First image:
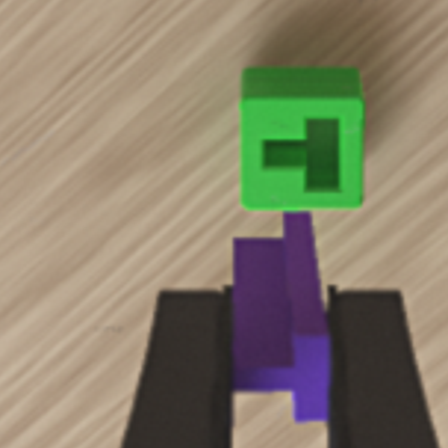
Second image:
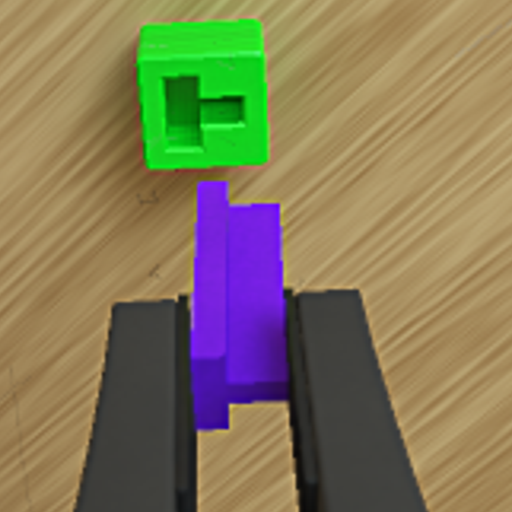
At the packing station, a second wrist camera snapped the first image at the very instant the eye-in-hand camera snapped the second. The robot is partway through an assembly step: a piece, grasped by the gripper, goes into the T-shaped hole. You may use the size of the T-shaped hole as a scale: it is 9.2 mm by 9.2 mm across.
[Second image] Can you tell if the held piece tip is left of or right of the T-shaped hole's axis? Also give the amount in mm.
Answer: 3.7 mm right
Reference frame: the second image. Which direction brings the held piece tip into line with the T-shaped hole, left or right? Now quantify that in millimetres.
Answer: 3.7 mm left
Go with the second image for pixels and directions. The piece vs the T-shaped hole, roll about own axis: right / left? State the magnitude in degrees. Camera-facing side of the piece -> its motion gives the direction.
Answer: 0°
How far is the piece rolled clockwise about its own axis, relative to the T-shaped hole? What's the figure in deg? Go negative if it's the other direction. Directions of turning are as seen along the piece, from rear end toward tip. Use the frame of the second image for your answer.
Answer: 0
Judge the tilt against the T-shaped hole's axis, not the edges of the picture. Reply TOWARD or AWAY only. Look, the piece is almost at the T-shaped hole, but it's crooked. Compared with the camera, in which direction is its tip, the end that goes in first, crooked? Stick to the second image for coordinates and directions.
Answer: TOWARD
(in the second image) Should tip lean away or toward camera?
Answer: away
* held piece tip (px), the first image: [271, 247]
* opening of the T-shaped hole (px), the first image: [302, 154]
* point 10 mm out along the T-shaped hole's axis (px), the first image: [304, 191]
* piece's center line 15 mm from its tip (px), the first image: [276, 314]
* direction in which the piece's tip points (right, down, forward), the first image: [-0.03, -0.26, 0.96]
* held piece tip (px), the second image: [240, 214]
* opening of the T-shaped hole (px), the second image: [203, 113]
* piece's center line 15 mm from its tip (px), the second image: [240, 305]
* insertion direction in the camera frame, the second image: [-0.04, -0.46, 0.89]
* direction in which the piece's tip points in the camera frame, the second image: [-0.02, -0.51, 0.86]
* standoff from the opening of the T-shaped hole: 23.4 mm
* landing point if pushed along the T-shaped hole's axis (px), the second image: [235, 111]
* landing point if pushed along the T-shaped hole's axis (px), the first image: [271, 154]
